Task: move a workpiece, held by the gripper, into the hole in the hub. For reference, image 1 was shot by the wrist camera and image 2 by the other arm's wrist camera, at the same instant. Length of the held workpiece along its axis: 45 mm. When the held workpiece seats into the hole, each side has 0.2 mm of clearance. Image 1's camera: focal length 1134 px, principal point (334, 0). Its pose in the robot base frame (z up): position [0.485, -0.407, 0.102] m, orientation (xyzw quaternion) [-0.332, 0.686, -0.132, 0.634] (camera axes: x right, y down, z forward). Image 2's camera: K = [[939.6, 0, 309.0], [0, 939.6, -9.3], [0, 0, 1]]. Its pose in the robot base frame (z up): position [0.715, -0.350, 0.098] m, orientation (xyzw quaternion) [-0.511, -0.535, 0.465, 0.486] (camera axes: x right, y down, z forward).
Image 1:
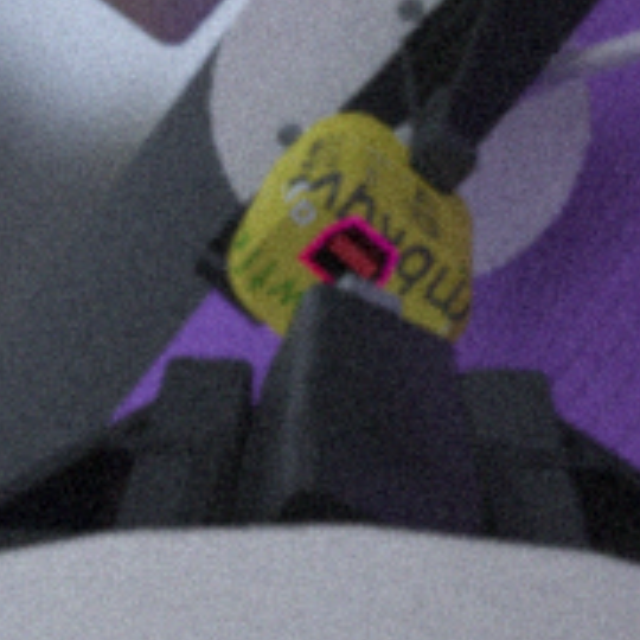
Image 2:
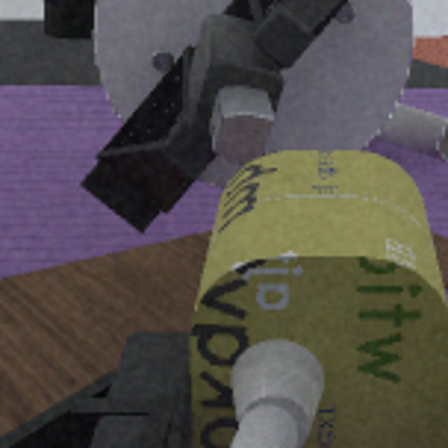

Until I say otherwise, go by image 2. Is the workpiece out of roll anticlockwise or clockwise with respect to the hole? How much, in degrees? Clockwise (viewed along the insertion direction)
anticlockwise, 16°
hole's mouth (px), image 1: (352, 259)
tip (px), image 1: (359, 317)
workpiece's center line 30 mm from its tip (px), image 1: (355, 472)
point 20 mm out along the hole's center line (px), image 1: (331, 340)
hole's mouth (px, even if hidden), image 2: (287, 240)
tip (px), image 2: (242, 139)
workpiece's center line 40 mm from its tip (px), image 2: (227, 56)
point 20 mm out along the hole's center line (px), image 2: (292, 169)
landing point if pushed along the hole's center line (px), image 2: (224, 227)
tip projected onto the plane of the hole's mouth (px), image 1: (382, 210)
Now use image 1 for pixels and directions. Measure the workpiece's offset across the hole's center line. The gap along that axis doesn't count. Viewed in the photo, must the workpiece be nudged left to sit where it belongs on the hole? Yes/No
Yes
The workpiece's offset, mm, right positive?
2.2 mm
